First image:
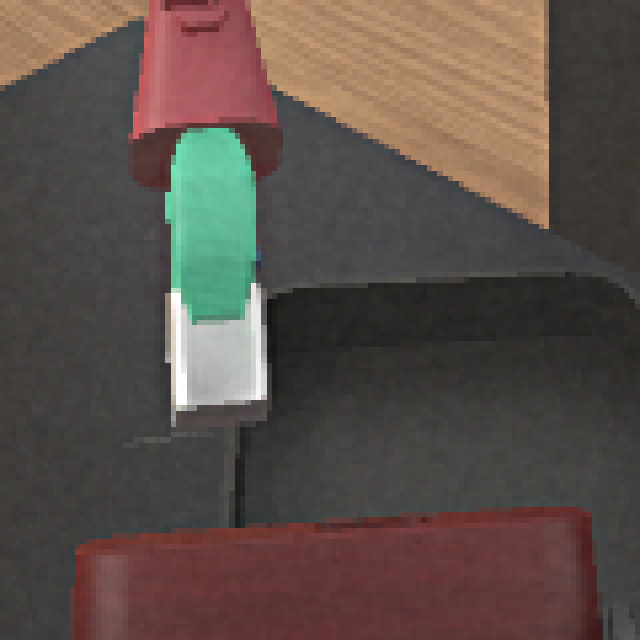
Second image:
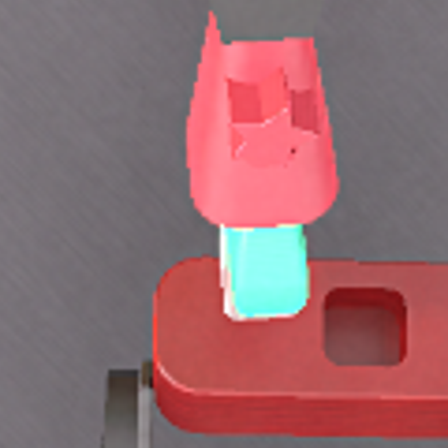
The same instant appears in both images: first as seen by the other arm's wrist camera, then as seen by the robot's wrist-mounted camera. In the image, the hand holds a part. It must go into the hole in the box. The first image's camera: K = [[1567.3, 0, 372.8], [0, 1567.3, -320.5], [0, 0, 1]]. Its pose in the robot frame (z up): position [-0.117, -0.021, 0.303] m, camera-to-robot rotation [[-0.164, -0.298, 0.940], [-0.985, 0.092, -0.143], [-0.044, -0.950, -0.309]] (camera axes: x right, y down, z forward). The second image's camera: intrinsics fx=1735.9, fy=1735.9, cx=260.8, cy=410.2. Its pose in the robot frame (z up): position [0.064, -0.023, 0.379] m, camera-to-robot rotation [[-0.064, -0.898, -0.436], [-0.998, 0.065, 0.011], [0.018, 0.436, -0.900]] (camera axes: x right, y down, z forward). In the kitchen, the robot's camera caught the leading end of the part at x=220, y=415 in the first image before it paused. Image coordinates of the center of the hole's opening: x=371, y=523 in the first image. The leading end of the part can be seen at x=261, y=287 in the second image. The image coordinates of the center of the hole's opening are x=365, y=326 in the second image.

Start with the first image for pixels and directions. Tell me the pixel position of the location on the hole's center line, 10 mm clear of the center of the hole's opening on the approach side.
x=364, y=392

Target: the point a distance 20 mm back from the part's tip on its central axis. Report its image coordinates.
x=208, y=186

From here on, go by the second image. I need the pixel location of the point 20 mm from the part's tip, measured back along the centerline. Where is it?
x=261, y=176

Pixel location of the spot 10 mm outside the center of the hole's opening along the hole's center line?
x=375, y=295

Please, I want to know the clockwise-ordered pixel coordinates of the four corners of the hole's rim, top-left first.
x=323, y=286, x=405, y=288, x=407, y=367, x=323, y=365

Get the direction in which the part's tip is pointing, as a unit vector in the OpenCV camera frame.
[0.00, 0.49, 0.87]

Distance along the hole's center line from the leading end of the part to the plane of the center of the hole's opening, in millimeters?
8.9 mm

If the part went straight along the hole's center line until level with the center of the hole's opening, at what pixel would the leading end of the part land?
x=257, y=316

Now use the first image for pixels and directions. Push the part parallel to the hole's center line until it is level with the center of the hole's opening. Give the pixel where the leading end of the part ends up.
x=222, y=533

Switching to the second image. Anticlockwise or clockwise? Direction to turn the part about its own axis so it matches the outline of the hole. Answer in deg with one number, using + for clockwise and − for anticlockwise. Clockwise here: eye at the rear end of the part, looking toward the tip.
5

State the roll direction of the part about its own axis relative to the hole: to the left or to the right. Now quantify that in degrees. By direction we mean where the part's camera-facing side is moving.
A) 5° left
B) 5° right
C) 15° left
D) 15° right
B

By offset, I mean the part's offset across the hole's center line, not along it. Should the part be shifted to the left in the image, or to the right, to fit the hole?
It should be shifted to the right.

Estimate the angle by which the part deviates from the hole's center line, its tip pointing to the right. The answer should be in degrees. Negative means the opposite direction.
6

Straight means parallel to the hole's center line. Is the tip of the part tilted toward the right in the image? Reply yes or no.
yes

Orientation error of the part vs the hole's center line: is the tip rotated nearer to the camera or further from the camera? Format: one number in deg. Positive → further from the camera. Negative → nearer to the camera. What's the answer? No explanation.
-11

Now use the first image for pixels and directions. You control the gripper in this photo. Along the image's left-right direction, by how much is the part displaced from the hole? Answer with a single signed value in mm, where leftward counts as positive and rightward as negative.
+12.3 mm

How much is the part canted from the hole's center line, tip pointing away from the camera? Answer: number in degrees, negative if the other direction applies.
-12

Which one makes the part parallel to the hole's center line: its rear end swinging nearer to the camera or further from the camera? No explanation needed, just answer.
Nearer
